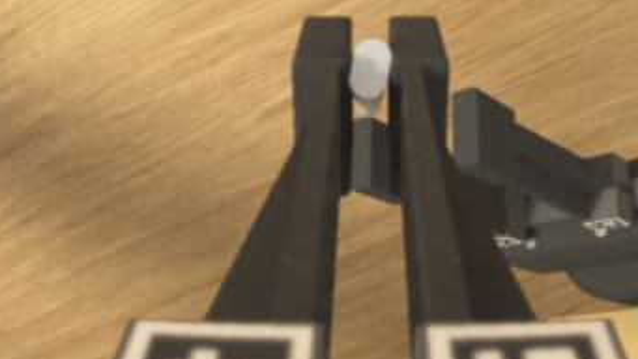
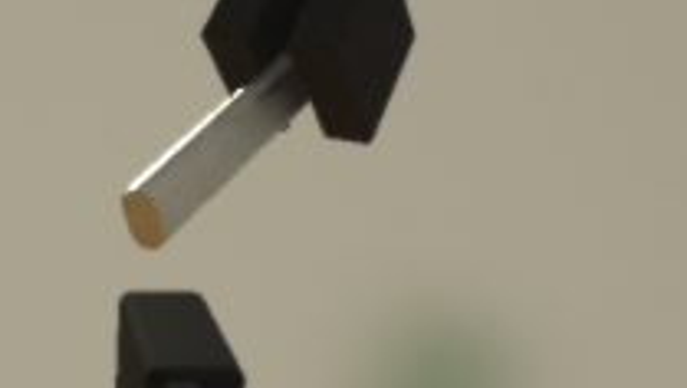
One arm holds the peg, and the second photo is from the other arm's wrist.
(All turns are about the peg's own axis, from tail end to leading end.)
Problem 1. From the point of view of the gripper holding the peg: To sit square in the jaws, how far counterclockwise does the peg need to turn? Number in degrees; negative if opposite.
9

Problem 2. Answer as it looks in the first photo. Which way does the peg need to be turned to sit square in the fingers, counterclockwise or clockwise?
counterclockwise

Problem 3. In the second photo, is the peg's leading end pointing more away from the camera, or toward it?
toward

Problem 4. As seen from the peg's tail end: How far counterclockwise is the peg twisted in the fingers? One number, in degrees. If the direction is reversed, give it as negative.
-9

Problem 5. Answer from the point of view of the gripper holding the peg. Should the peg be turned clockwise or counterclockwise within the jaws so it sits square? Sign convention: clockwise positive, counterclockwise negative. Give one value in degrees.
-9
